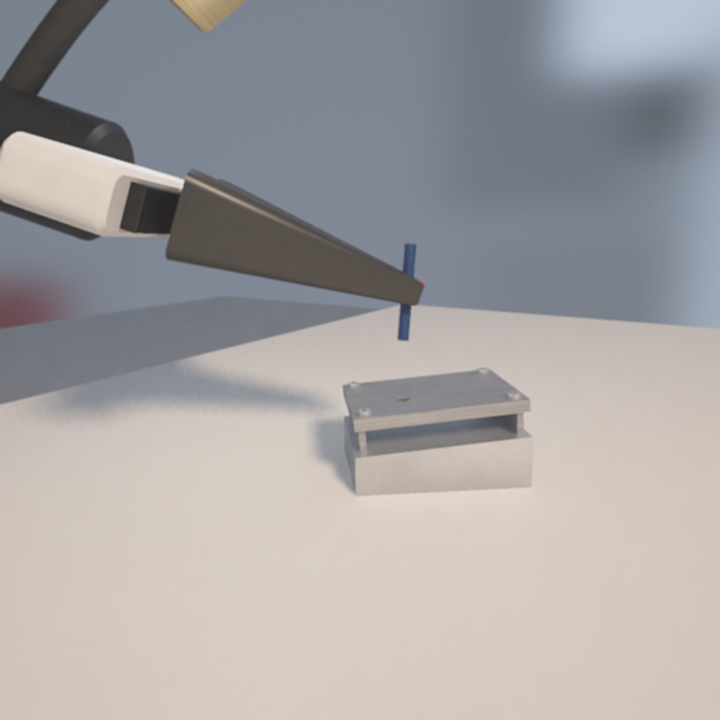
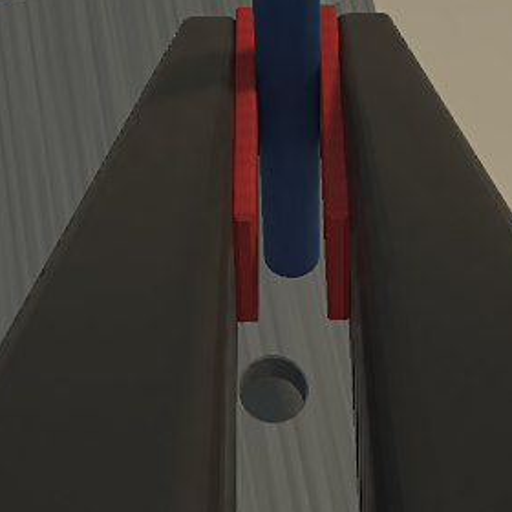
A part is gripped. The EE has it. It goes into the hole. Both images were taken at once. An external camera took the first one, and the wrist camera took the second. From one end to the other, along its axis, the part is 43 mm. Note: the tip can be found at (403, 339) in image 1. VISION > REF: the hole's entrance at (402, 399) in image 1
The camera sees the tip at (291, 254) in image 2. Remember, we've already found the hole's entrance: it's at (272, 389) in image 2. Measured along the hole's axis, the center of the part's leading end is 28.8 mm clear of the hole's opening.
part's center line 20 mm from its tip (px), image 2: (288, 124)
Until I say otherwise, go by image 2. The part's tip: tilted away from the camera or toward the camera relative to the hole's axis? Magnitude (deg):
toward, 7.9 degrees
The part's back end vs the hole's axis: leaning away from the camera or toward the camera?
away
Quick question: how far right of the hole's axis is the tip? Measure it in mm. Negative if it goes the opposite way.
1
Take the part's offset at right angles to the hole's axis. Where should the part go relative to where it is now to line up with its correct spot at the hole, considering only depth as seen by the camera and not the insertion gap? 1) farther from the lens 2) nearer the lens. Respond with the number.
2
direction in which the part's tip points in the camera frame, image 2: [0.00, 0.63, 0.78]
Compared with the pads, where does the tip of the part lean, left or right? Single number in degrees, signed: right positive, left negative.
0.0
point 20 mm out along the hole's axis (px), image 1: (399, 358)
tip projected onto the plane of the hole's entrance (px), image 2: (281, 368)
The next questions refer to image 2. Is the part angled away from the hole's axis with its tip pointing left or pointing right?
right
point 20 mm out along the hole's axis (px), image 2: (278, 314)
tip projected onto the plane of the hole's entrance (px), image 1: (407, 399)
